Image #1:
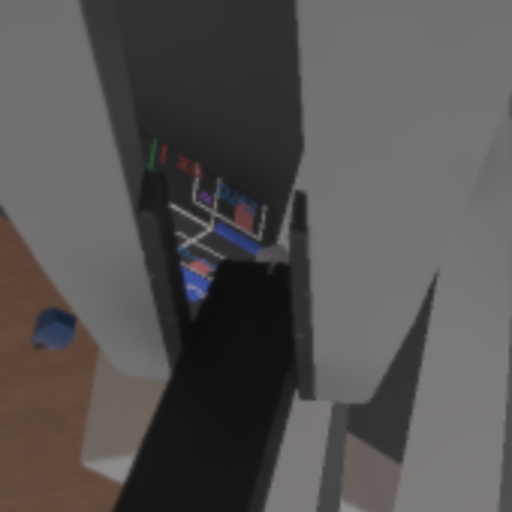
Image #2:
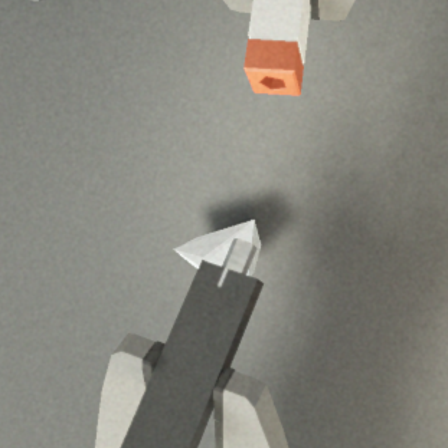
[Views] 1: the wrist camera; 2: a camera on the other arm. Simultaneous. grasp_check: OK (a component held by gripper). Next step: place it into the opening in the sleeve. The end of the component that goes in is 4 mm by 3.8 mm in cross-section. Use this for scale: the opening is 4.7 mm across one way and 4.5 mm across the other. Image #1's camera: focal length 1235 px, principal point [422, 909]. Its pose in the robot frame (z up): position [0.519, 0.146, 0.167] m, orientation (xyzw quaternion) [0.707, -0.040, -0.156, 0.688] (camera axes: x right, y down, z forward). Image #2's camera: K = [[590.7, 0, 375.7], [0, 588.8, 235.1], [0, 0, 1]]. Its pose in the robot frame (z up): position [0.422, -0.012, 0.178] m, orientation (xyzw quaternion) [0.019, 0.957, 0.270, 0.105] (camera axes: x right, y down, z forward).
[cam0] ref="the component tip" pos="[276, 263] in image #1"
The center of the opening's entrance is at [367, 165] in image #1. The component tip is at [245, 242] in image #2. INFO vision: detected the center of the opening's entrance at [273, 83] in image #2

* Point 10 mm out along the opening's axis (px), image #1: [335, 191]
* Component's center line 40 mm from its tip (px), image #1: [210, 455]
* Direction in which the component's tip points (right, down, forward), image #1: [0.05, -0.73, 0.68]
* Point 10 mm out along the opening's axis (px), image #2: [266, 137]
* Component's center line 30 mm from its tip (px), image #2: [166, 432]
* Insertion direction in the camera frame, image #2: [0.07, -0.96, 0.25]
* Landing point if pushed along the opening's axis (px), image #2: [266, 79]
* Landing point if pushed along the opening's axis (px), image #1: [373, 180]
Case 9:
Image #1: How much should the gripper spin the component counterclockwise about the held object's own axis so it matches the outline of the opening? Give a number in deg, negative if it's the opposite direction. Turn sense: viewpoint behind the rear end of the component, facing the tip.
-4
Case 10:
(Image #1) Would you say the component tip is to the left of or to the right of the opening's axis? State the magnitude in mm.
Right, 0.7 mm
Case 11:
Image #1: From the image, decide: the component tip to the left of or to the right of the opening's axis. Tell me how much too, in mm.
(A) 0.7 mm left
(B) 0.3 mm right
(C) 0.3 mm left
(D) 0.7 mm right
D
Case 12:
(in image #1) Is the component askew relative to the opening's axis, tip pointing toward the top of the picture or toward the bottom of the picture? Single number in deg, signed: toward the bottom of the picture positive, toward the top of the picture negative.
-1
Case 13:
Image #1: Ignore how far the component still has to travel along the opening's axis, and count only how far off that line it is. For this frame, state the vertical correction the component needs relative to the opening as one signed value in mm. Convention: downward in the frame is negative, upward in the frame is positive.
+1.5 mm
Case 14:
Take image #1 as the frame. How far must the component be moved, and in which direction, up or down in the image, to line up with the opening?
1.5 mm up
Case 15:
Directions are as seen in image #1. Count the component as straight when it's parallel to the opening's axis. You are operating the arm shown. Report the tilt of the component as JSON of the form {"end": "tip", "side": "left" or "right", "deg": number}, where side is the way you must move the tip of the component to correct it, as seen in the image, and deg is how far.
{"end": "tip", "side": "right", "deg": 15}
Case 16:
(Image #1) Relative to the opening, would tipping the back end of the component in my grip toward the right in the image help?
No
